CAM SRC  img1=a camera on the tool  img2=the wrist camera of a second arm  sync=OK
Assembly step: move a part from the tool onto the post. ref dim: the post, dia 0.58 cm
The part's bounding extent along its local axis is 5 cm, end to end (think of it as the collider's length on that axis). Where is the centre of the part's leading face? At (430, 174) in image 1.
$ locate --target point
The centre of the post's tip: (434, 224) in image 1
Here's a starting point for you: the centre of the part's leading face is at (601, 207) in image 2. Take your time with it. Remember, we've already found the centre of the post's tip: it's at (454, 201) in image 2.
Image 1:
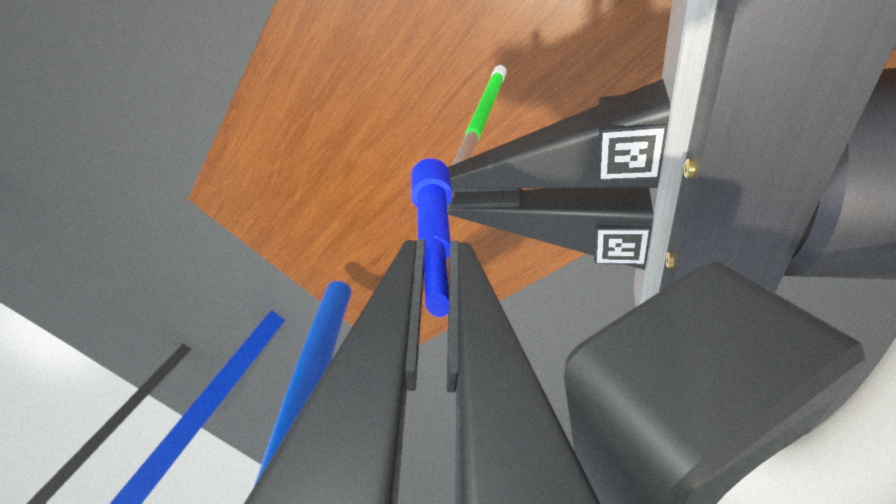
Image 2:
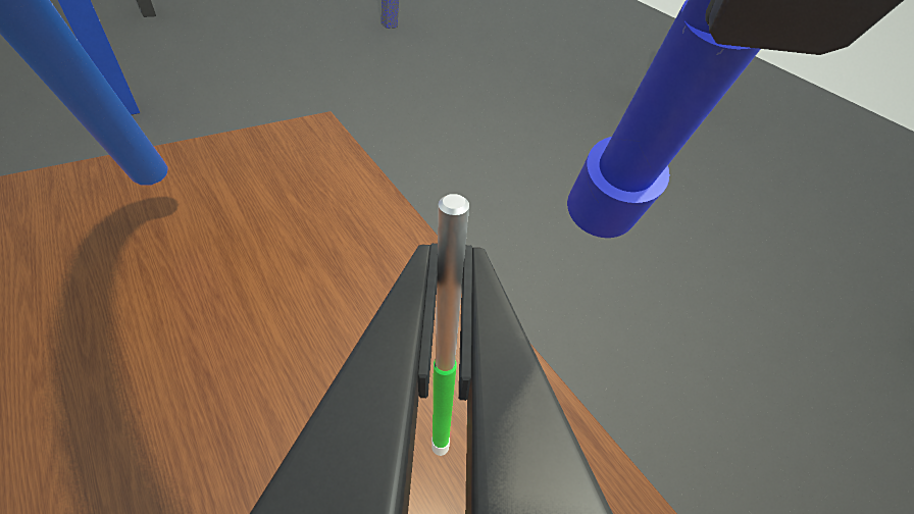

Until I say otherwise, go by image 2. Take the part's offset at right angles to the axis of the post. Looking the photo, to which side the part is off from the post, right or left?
Right
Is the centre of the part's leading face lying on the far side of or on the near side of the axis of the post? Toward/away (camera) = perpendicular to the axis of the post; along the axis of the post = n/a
Near side
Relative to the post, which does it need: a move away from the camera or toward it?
away
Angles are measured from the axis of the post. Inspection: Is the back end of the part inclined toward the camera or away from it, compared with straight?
The back end is inclined 18° toward the camera.
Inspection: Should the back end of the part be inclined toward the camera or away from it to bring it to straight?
The back end should be inclined 18° away from the camera.
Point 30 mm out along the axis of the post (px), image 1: (406, 289)
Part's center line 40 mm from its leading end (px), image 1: (435, 271)
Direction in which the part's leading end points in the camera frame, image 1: [-0.05, -0.67, 0.74]
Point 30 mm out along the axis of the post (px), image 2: (463, 24)
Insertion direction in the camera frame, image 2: [-0.03, 0.68, 0.74]
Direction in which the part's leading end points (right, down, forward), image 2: [0.00, 0.41, 0.91]
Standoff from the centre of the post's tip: 6 mm
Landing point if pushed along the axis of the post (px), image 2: (591, 233)
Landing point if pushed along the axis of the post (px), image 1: (436, 164)
